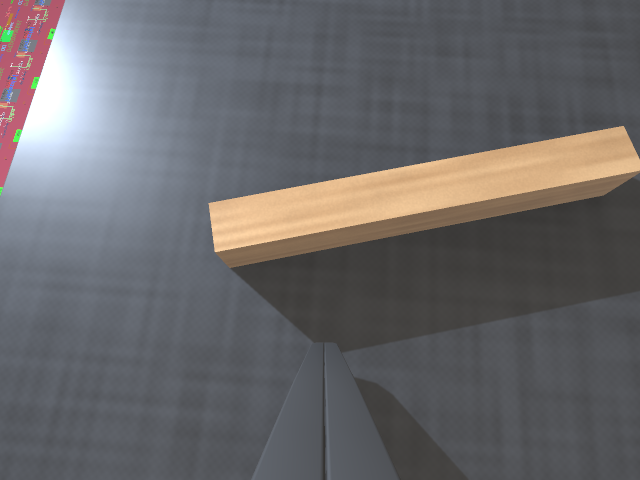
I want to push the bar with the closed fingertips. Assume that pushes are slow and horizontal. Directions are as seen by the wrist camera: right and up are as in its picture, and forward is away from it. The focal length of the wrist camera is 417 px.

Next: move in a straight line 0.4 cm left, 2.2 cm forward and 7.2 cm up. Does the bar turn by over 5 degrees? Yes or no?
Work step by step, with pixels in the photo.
The push goes from [324, 352] to [313, 140].
In the photo, it goes mostly up.
The center of mass is at [421, 198]. Projected to the push's height, it's at [417, 204].
The push's line passes left of the center of mass.
Pushing up, left of the center of mass, turns it clockwise.
Answer: Yes
